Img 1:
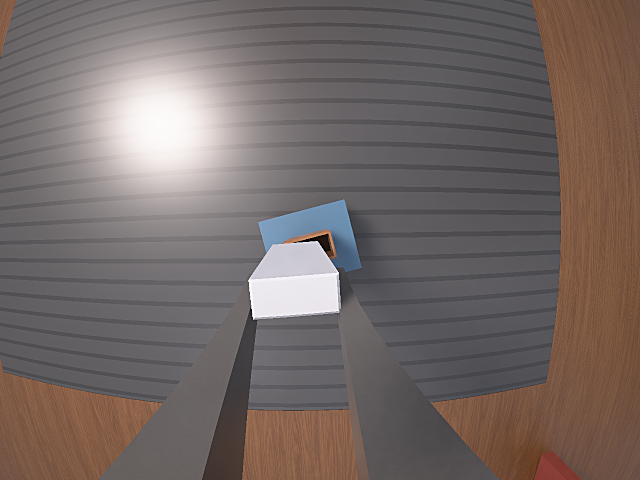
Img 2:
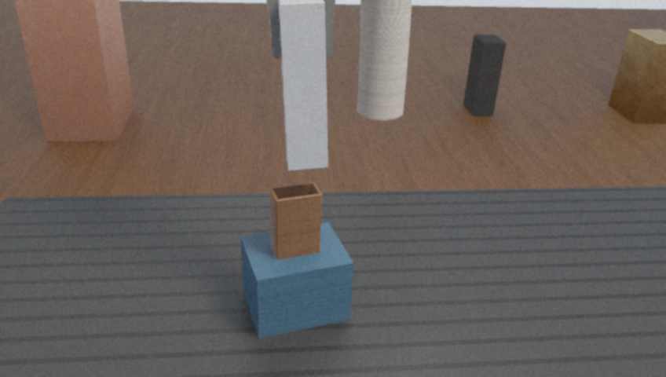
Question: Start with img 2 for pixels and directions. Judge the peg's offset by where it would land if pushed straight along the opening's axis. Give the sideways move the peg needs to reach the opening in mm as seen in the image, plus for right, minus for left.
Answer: -7.4 mm
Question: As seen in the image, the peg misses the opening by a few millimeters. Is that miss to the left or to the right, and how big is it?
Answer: To the right, 7.4 mm
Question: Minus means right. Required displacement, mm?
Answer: 7.4 mm
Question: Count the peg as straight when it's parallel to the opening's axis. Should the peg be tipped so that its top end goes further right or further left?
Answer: right
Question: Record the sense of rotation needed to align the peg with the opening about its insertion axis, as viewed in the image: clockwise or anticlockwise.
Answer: anticlockwise
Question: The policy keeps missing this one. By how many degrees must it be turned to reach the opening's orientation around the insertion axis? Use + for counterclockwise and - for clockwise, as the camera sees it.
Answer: 10°
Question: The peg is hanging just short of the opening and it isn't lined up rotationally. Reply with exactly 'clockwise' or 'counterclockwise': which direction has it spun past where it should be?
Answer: clockwise
